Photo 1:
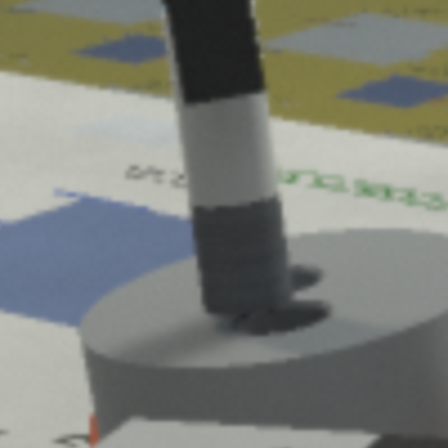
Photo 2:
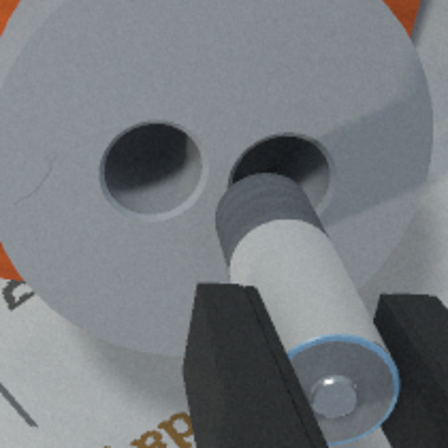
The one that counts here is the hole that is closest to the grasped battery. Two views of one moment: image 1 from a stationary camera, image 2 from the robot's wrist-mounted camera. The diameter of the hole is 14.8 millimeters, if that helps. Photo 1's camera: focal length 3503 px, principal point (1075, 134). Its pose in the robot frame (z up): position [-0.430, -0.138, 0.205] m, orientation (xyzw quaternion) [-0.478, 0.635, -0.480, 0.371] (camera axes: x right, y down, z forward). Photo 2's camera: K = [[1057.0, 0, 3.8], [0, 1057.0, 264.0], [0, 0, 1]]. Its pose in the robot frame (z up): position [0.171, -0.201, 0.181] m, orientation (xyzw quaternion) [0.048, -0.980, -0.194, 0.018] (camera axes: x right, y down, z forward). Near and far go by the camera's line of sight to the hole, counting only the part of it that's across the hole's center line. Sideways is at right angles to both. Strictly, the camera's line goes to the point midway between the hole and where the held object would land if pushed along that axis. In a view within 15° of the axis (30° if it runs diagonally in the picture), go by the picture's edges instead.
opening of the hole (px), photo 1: (281, 317)
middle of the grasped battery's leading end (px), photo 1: (249, 306)
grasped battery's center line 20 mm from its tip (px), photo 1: (232, 185)
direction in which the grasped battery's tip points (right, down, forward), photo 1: [0.09, 0.98, 0.20]
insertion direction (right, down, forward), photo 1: [0.10, 0.95, 0.28]
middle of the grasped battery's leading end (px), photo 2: (262, 216)
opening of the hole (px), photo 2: (282, 184)
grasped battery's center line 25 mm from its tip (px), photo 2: (291, 290)
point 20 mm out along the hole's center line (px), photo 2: (317, 242)
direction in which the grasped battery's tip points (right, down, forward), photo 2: [0.07, -0.42, 0.90]
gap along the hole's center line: 2 mm
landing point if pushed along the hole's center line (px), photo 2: (259, 211)
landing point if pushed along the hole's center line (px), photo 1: (251, 317)
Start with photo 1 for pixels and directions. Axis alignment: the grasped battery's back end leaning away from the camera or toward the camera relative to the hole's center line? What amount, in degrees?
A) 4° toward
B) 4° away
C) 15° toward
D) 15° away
B
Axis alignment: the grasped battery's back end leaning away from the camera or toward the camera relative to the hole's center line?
away
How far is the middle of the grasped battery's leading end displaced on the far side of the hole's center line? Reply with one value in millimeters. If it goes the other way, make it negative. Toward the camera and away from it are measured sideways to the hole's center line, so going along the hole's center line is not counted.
+2
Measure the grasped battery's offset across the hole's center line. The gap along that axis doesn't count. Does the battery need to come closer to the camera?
Yes.
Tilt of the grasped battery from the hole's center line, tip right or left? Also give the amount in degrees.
2° left
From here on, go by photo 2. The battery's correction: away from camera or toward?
Toward the camera.
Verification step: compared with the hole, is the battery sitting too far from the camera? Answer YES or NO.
YES
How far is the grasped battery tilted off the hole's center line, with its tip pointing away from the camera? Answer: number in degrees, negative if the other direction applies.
+4
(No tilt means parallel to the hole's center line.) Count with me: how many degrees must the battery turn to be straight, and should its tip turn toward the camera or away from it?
4 degrees, toward the camera.
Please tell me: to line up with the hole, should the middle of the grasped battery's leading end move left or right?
right
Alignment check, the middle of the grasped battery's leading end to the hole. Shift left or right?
right
